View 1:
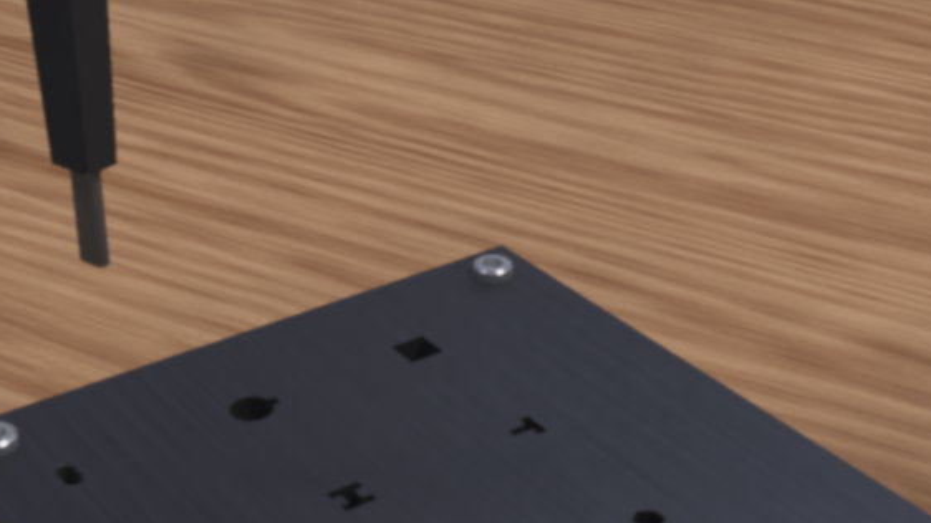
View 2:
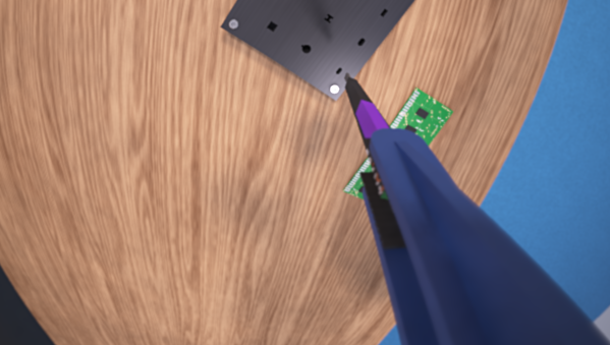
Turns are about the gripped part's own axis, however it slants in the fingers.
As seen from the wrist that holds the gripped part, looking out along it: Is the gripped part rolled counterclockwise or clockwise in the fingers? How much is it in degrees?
clockwise, 16°
